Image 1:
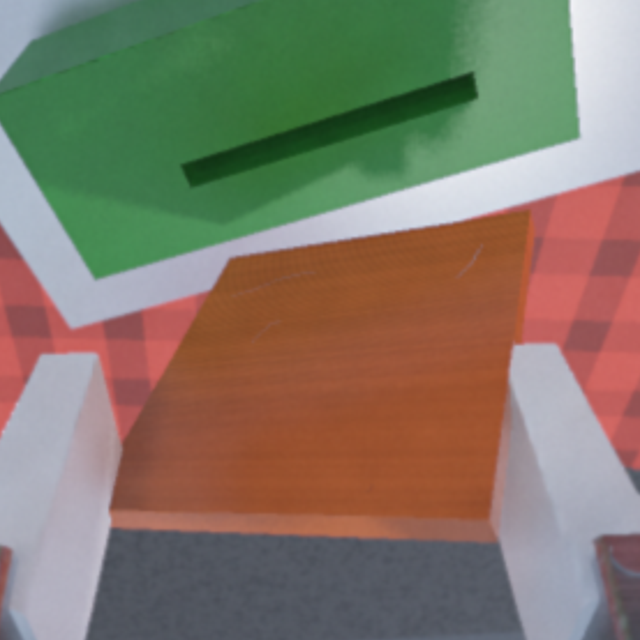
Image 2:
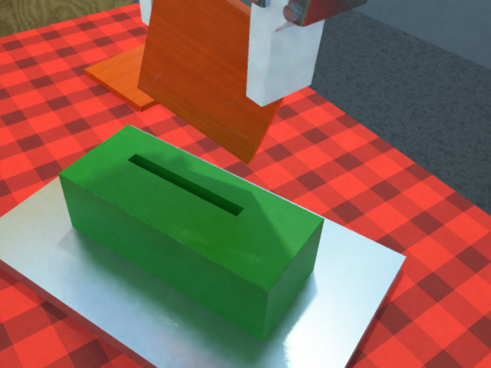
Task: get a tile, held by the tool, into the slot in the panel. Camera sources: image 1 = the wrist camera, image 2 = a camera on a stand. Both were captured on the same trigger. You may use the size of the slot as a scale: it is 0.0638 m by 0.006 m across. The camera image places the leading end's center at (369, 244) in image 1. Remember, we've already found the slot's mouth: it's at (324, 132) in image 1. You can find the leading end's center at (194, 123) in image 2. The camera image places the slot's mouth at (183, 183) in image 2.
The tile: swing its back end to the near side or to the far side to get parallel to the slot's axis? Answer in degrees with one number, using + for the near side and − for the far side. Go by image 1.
+2
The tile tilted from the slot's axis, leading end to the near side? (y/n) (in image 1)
yes
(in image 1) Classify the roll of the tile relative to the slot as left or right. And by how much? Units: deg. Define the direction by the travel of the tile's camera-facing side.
left, 3°
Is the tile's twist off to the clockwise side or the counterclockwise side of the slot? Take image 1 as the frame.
counterclockwise
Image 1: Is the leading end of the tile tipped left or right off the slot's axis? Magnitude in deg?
right, 18°
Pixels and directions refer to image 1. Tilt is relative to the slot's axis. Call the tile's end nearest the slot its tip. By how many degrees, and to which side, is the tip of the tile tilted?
18° to the right
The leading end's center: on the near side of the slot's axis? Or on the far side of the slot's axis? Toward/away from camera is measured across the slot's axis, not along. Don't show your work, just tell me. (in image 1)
far side
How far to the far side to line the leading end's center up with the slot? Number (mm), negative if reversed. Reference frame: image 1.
-13.7
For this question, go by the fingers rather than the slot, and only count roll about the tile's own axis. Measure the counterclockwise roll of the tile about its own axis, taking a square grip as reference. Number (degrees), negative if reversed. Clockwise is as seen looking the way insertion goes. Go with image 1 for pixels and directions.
+21
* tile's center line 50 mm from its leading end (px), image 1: (298, 434)
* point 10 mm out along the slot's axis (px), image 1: (326, 153)
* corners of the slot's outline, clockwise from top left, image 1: (179, 164), (474, 70), (478, 99), (190, 188)
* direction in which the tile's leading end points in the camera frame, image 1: [0.29, -0.69, 0.67]
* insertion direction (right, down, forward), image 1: [-0.01, -0.66, 0.76]
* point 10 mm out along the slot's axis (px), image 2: (182, 167)
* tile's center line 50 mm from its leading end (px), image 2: (222, 37)
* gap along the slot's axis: 24.0 mm
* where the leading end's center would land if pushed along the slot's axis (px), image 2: (195, 163)
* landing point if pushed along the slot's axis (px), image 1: (359, 186)
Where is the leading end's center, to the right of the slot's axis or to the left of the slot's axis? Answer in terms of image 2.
right
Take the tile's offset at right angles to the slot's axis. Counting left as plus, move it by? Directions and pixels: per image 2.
6.2 mm
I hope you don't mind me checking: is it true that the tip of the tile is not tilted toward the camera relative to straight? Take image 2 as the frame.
Yes
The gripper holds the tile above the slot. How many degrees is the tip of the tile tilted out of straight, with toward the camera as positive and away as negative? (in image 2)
-12°
